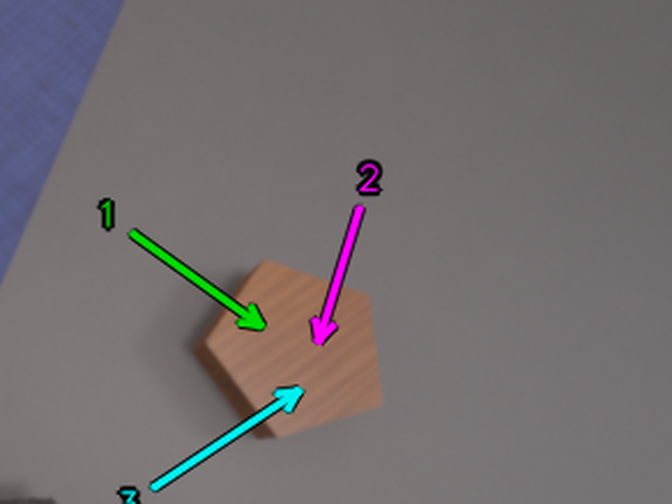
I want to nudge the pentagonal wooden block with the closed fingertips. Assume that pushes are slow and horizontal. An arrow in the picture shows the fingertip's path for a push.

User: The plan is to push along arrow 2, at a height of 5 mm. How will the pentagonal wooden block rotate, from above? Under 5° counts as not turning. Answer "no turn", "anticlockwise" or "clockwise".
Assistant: clockwise
